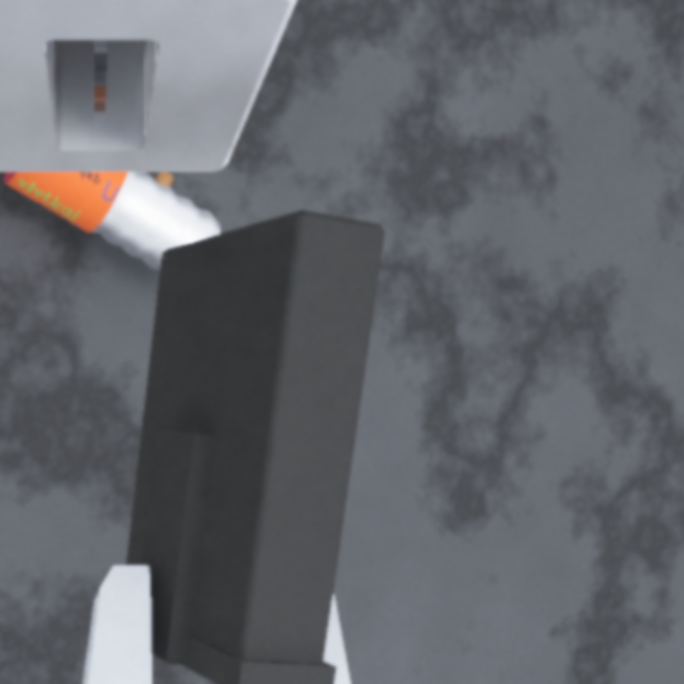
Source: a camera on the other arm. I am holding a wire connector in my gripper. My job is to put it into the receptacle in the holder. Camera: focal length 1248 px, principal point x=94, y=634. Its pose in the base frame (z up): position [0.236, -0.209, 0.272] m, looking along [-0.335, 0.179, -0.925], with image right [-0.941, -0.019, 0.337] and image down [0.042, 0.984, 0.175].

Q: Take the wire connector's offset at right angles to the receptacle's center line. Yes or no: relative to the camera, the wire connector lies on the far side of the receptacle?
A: Yes
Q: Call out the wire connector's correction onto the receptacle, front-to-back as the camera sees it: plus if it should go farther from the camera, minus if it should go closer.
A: -4 mm
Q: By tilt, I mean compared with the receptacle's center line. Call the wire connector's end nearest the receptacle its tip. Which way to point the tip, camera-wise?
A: Away from the camera.
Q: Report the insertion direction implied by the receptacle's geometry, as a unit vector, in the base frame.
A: [0.00, -1.00, -0.06]
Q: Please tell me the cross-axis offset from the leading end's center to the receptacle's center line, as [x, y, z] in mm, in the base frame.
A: [10.6, 0.0, 0.0]
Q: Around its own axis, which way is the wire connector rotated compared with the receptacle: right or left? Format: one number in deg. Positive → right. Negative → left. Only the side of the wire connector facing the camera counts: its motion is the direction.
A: 18.1
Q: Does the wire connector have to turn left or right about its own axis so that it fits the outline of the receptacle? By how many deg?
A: left, 18.1 degrees
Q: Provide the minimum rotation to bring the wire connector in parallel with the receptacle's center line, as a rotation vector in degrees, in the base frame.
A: [4, 0, 5]
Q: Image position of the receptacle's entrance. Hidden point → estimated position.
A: x=100, y=103
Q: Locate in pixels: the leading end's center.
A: x=261, y=238
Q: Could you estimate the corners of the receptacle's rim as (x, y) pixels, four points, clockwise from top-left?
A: x=43, y=39, x=159, y=39, x=143, y=150, x=56, y=150
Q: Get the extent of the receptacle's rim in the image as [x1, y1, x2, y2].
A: [43, 39, 159, 150]
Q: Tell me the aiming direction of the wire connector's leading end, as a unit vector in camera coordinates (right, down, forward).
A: [0.11, -0.98, -0.16]
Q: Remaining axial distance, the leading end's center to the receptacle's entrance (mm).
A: 7 mm
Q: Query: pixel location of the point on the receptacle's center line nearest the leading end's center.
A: x=100, y=226
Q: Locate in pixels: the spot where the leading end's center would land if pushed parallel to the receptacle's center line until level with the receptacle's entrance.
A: x=263, y=120
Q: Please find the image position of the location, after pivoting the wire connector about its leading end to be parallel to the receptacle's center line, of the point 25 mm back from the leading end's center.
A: x=255, y=638
